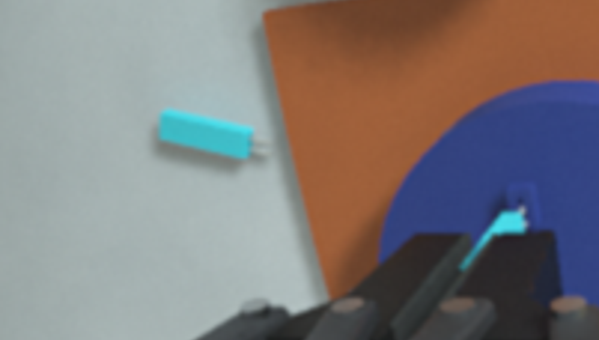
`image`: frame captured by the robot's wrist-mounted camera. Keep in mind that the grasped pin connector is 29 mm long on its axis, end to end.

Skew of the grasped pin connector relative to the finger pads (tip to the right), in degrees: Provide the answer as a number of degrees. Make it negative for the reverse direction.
3
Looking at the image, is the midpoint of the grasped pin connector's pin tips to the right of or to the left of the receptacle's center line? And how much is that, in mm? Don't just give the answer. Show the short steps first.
Tip at [523, 216], receptacle at [521, 208]
Gap along the axis ≈ 0.2 mm
Pushed straight in, it lands at [524, 215]
Its miss has a component of 1.9 px to the right
Scale that way ≈ 5.16 px/mm
Offset = 1.9 / 5.16 = 0.4 mm
Answer: 0.4 mm right
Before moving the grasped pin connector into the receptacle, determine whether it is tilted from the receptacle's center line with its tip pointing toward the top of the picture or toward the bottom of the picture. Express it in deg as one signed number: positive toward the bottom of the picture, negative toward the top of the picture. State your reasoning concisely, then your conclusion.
Tip at [523, 216]
10 mm back along its center line: [507, 237]
If it were straight, that would be at [510, 238]
The difference has a component of 1.1 px toward the top of the picture
At about 5.19 px/mm, that's 1.1 / 5.19 = 0.2 mm
Its tail end leans asin(0.2 / 10) = 1° that way, so its tip points toward the bottom of the picture
Answer: 1
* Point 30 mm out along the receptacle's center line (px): [476, 282]
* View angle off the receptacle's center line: 27°
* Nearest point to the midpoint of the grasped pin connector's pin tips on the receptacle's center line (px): [521, 208]
